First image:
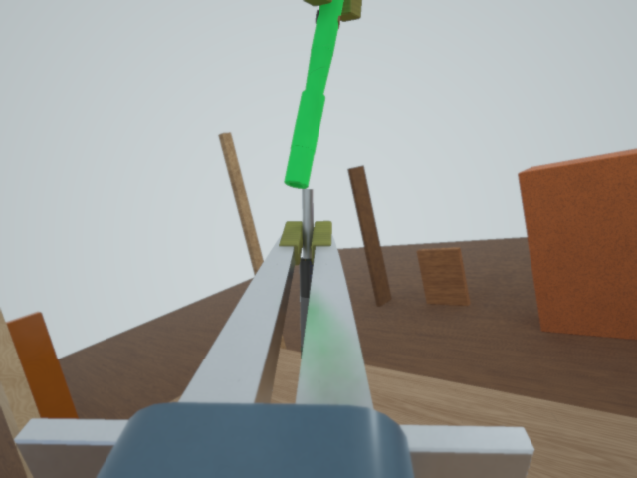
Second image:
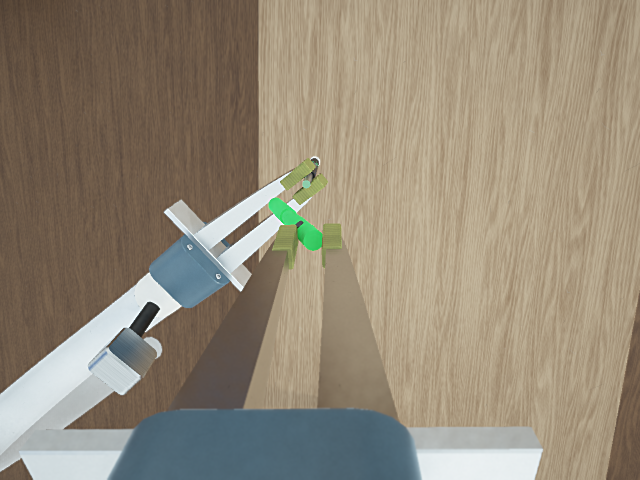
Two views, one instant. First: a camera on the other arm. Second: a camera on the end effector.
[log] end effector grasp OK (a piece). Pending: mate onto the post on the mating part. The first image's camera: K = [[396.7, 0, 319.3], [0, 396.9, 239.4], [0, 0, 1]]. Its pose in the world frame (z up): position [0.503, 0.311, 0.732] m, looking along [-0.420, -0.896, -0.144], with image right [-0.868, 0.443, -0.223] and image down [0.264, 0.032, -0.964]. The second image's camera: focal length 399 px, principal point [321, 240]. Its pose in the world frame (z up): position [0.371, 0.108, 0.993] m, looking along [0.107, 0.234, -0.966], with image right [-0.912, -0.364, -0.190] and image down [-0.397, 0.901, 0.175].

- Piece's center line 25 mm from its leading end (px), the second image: [283, 212]
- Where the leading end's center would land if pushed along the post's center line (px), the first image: [295, 189]
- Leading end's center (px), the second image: [275, 204]
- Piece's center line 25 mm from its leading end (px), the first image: [307, 128]
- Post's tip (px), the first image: [307, 189]
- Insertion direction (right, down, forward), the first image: [0.01, 0.99, 0.13]
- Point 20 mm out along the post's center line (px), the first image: [306, 145]
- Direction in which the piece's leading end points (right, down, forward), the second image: [-0.30, -0.26, 0.92]

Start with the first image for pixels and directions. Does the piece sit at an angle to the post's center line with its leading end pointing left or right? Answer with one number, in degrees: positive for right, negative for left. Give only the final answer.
-12

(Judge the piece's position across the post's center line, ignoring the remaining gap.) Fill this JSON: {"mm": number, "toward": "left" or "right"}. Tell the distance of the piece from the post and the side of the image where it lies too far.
{"mm": 4.9, "toward": "left"}

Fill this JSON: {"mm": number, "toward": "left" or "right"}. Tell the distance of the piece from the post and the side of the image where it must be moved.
{"mm": 4.9, "toward": "right"}
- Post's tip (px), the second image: [306, 184]

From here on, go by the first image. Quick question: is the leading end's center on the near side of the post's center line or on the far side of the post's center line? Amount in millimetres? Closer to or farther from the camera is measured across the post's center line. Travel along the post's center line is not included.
24.8 mm to the near side

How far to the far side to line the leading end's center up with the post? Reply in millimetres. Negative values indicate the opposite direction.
24.8
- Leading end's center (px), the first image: [295, 185]
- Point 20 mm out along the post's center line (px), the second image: [304, 190]

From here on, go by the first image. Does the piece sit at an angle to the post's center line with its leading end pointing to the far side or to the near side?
Near side

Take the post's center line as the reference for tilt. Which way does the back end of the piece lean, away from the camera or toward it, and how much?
Away from the camera, 16 degrees.
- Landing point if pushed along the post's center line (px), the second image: [275, 204]

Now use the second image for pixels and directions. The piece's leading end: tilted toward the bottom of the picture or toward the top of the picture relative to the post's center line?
Down

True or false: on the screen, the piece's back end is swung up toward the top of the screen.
True
